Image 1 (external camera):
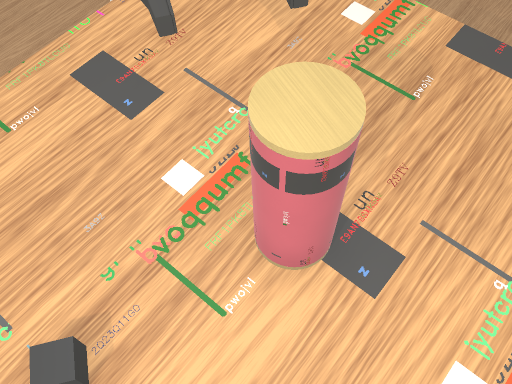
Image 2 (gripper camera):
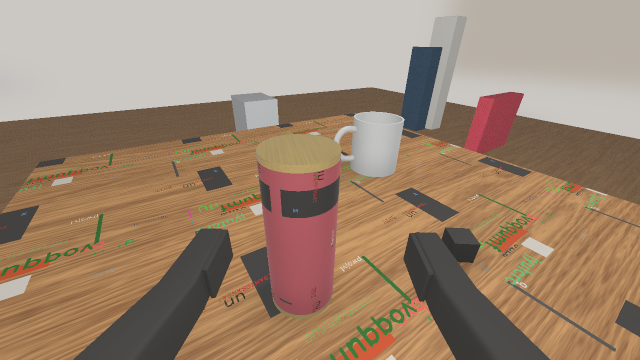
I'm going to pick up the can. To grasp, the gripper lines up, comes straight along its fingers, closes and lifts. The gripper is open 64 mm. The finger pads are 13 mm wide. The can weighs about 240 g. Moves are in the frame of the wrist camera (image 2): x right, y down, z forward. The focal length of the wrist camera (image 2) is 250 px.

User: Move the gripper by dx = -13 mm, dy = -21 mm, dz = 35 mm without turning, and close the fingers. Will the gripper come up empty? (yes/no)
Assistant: yes

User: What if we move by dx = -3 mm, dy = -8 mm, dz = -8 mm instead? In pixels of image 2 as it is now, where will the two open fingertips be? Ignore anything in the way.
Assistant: (215, 224) and (406, 228)

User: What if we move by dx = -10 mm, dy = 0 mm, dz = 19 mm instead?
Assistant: (222, 231) and (367, 234)

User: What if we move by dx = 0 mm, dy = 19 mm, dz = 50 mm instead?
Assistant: (261, 253) and (374, 255)

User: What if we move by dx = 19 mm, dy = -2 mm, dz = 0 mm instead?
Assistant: (283, 237) and (458, 240)

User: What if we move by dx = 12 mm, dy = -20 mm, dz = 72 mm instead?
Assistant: (289, 184) and (387, 186)

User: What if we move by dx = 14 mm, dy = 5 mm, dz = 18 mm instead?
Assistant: (277, 242) and (423, 245)

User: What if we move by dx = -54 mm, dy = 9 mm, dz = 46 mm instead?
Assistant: (162, 237) and (279, 239)
